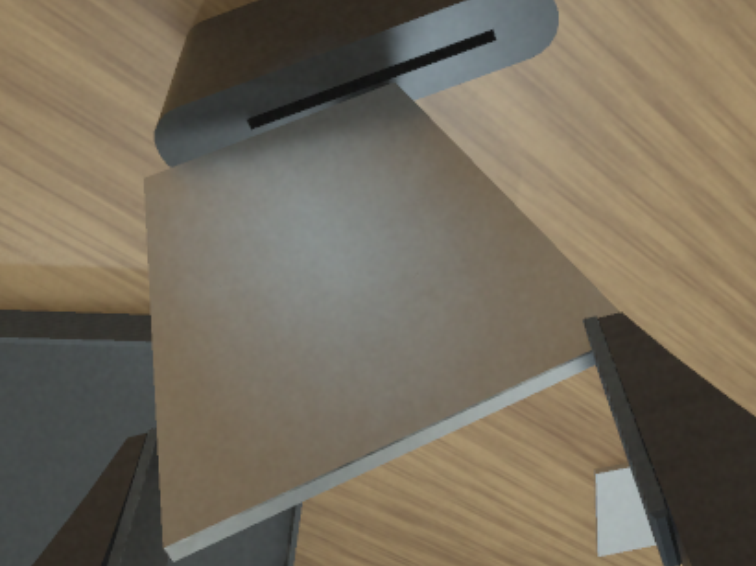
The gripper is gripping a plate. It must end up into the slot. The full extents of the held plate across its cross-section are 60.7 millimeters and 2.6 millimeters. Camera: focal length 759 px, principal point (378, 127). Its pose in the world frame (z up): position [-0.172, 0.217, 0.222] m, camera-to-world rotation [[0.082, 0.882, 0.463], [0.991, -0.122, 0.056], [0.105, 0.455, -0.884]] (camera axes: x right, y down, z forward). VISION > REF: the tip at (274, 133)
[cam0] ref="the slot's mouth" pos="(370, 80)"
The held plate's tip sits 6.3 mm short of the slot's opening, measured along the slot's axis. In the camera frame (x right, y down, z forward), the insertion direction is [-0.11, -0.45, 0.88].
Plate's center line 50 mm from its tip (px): (325, 245)
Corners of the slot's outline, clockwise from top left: (246, 119), (493, 28), (496, 40), (251, 129)
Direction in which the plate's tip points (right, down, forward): [-0.29, -0.37, 0.88]
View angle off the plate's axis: 25°
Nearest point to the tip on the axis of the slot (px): (373, 91)
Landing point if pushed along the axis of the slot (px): (274, 121)
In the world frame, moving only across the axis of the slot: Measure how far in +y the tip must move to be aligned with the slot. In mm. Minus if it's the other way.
23
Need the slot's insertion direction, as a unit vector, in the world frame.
[0.00, 0.00, -1.00]
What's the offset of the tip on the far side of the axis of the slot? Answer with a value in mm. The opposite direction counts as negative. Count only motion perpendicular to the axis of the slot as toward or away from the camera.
8
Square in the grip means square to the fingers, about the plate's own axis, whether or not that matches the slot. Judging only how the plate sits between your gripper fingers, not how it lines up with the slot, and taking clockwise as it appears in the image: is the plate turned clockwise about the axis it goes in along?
Yes
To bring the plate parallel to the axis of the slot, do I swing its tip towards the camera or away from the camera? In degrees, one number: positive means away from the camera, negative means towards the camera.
-3
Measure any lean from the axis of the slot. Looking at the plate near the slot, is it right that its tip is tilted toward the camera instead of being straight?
No
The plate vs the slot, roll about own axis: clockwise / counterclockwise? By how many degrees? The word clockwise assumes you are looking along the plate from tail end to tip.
Clockwise, 4°
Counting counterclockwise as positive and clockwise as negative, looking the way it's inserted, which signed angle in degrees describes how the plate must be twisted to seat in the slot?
4°
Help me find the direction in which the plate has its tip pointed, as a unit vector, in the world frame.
[0.05, -0.20, -0.98]
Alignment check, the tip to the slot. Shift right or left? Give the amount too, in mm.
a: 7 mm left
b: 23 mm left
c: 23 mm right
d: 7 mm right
c
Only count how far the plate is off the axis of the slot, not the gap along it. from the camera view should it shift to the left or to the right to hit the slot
to the right
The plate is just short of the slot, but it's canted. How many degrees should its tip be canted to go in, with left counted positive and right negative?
-11°
